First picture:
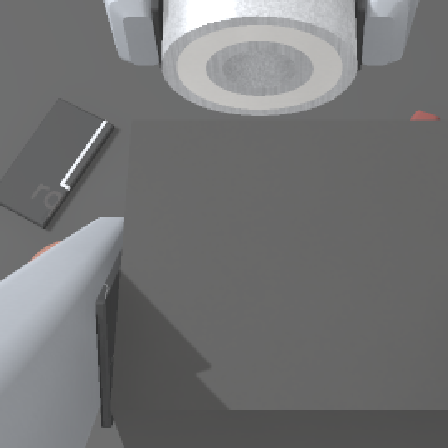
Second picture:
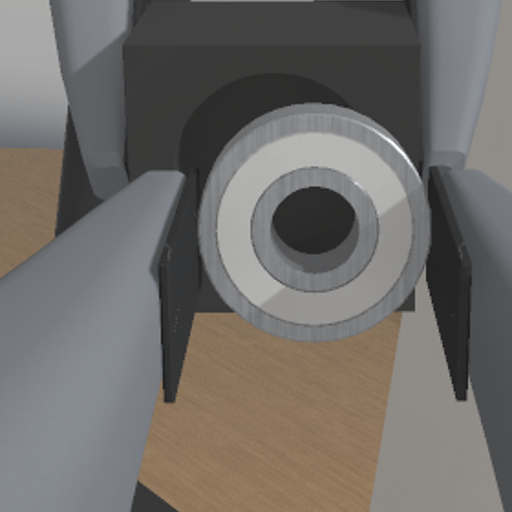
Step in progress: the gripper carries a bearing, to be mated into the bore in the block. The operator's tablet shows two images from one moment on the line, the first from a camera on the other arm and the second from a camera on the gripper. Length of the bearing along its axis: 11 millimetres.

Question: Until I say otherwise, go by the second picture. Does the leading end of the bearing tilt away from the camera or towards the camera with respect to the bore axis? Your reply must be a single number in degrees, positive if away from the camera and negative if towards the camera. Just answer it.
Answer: 7

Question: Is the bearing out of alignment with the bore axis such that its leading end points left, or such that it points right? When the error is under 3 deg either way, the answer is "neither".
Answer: neither
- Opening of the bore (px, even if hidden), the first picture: [296, 197]
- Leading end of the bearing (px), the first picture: [259, 69]
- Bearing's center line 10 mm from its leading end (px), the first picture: [259, 14]
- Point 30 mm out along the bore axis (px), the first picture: [296, 33]
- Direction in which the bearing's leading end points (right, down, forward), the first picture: [0.01, 0.93, -0.36]
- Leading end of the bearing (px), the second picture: [313, 213]
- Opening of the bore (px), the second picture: [275, 172]
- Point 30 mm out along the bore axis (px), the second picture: [270, 237]
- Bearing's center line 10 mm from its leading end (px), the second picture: [314, 228]
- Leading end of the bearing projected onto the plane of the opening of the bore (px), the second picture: [312, 167]
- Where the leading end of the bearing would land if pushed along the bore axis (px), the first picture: [257, 194]

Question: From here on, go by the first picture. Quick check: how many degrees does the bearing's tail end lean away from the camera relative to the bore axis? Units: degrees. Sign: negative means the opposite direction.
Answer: -7

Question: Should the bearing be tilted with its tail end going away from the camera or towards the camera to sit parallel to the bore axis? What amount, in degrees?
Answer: 7 deg away
